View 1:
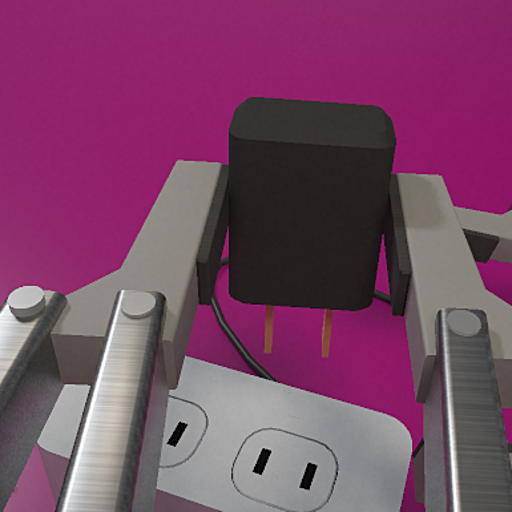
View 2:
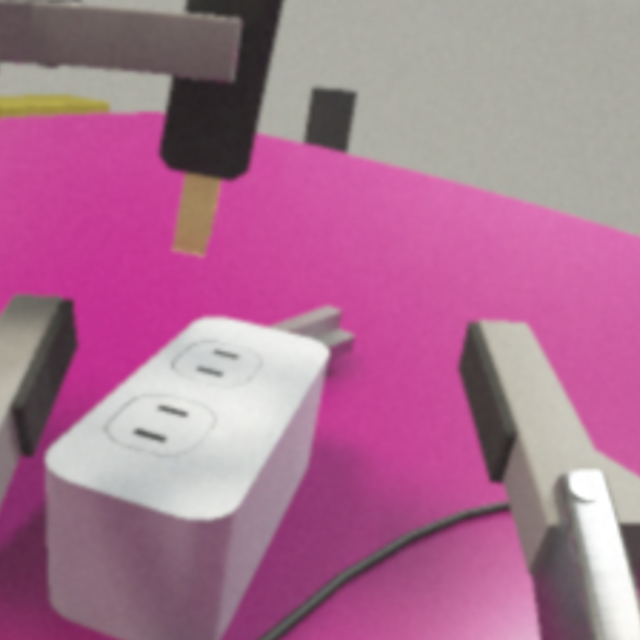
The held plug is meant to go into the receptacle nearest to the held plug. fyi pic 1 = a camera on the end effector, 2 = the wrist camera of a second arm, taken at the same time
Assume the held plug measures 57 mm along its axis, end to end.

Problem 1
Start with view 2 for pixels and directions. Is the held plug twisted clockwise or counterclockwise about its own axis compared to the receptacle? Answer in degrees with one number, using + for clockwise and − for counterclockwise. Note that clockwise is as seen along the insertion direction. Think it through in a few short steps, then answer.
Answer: Across its tip, its midline runs from (176, 240) to (207, 246)
Matched to the receptacle, that would run from (178, 239) to (206, 247)
So it's rolled about 16° counterclockwise
Answer: -16
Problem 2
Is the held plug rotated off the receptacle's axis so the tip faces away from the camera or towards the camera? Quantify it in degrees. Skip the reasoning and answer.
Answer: 1 deg away
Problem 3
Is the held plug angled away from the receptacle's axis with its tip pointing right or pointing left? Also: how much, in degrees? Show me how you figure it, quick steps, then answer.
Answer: Tip at (192, 243)
30 mm back along its center line: (219, 95)
If it were straight, that would be at (210, 93)
The difference has a component of 9.5 px right
At about 5.28 px/mm, that's 9.5 / 5.28 = 1.8 mm
Its top leans asin(1.8 / 30) = 3° that way, so its tip points left
Answer: 3 deg left
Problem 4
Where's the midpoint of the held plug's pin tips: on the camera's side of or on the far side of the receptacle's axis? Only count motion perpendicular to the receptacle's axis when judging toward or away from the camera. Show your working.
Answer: View 2: tip at (192, 243), receptacle at (161, 422)
View 1: tip at (296, 346), receptacle at (285, 468)
Let g be the gap along the axis, d the offset away from view 2's camera, and s the offset to the right in view 2
s ≈ 2.7 mm
In view 2 it looks 35.9 mm out along the axis: 0.87 g + 0.5 d = 35.9
In view 1 it looks 1.3 mm across the axis (right is positive): -1.0 d - 0.06 s = 1.3
Solving: g = 42.1 mm, d = -1.5 mm
Answer: camera's side
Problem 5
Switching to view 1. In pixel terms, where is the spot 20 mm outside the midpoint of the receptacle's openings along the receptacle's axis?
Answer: (287, 419)
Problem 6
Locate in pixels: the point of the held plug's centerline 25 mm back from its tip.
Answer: (303, 255)
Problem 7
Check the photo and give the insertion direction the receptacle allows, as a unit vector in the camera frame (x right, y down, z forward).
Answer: [-0.05, 0.83, 0.55]
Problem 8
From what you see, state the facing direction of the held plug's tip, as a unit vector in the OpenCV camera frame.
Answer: [-0.07, 0.86, 0.50]
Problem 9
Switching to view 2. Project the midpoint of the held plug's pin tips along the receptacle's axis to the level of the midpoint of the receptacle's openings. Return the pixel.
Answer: (173, 427)
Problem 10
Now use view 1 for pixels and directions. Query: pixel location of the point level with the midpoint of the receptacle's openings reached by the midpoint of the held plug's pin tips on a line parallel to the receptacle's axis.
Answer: (290, 458)
